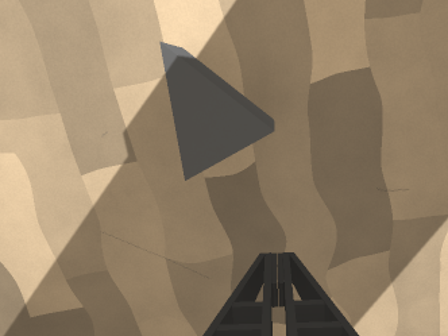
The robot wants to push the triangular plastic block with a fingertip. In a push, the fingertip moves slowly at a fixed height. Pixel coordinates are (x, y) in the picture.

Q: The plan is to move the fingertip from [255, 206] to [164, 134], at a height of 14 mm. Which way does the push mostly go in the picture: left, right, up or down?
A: left

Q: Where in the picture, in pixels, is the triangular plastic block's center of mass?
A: [214, 115]

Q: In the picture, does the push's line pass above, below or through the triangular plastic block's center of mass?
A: Below it

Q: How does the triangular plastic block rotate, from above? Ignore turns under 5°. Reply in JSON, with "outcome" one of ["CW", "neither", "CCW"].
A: {"outcome": "CW"}
